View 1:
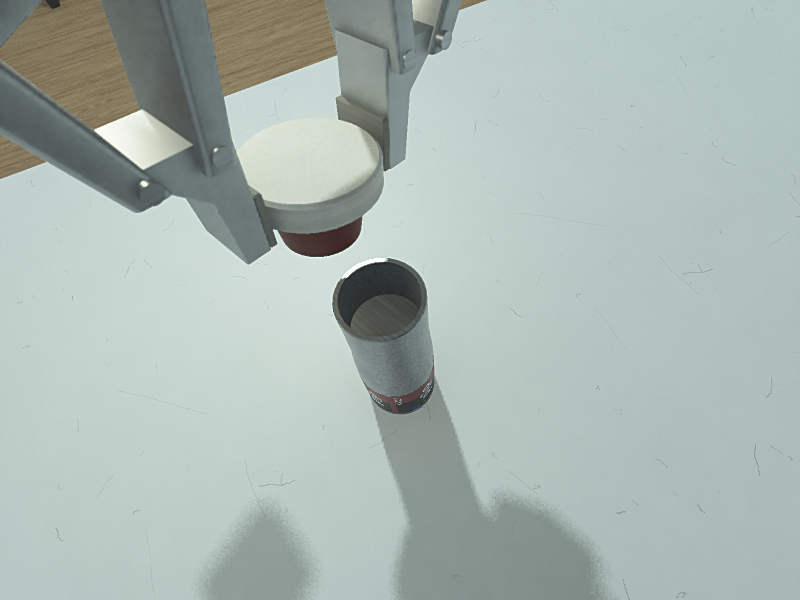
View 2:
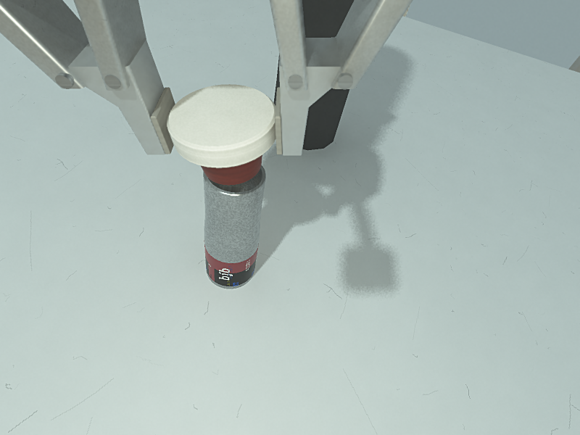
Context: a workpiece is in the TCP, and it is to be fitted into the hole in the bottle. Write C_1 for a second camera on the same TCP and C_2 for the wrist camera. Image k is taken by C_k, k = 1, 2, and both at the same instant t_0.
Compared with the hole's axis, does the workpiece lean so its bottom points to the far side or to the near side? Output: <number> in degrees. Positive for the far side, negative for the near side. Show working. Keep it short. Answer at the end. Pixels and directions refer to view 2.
Bottom at (232, 164)
20 mm back along its center line: (224, 126)
If it were straight, that would be at (234, 125)
The difference has a component of 1.3 px to the near side
At about 1.47 px/mm, that's 1.3 / 1.47 = 0.9 mm
Its upper end leans asin(0.9 / 20) = 3° that way, so its bottom points to the far side
Answer: 3

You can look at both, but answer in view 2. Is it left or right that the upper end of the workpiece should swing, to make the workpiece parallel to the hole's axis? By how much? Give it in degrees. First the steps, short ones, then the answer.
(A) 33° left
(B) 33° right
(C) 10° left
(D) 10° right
Bottom at (232, 164)
20 mm back along its center line: (224, 126)
If it were straight, that would be at (234, 125)
The difference has a component of 9.2 px left
At about 2.59 px/mm, that's 9.2 / 2.59 = 3.6 mm
Its upper end leans asin(3.6 / 20) = 10° that way, so its bottom points right
Answer: D

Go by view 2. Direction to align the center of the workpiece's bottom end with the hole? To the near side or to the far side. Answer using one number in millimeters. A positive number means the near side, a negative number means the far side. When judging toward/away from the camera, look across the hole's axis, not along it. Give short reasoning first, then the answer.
View 2: bottom at (232, 164), hole at (235, 172)
View 1: bottom at (321, 227), hole at (379, 297)
Let g be the gap along the axis, d the offset away from view 2's camera, and s the offset to the right in view 2
s ≈ -1.4 mm
In view 2 it looks 3.7 mm out along the axis: 0.74 g + 0.67 d = 3.7
In view 1 it looks 26.2 mm out along the axis: 0.48 g - 0.67 d - 0.56 s = 26.2
Solving: g = 23.9 mm, d = -20.8 mm
Answer: -20.8

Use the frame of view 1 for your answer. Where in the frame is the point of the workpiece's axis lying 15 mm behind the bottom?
(313, 190)

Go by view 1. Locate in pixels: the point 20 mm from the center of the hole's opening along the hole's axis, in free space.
(371, 267)

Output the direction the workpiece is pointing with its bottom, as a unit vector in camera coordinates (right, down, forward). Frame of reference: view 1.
[0.01, 0.61, 0.79]

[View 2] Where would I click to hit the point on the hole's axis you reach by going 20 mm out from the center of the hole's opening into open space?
(236, 142)

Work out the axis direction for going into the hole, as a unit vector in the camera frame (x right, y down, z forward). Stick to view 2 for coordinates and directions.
[-0.16, 0.64, 0.75]

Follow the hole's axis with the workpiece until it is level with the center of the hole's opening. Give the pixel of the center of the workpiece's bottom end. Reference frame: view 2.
(231, 200)

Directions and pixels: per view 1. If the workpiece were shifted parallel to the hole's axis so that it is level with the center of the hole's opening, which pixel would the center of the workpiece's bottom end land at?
(336, 267)

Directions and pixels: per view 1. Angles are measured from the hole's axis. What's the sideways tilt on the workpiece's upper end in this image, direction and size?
Right, 7°

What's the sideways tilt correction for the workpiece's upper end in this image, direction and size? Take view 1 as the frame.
Left, 7°
